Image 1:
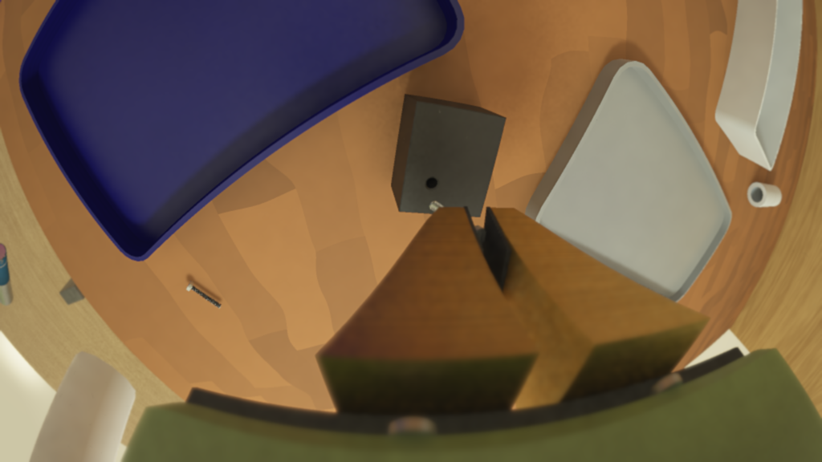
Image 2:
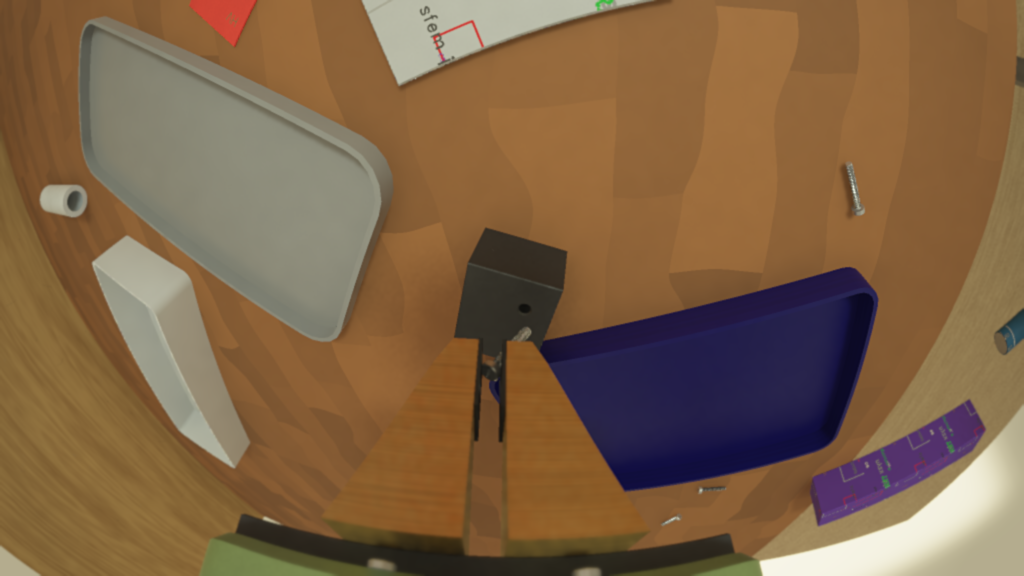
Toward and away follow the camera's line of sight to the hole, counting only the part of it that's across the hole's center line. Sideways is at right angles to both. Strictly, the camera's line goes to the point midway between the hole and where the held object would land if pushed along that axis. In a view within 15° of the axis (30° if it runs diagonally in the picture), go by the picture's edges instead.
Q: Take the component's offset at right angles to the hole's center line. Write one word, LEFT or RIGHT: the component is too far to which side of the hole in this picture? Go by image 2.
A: RIGHT

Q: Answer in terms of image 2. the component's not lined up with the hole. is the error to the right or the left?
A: to the right

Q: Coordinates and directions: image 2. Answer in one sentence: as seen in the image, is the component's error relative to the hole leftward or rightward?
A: Its error is rightward.

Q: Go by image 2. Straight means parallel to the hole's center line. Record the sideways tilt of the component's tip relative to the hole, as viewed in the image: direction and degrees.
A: Right, 21°

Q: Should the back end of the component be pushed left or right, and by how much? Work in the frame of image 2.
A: Right, 21°

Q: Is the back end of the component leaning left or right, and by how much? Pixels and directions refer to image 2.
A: Left, 21°

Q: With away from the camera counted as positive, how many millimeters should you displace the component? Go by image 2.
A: 2.3 mm

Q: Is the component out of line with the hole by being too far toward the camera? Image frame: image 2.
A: Yes
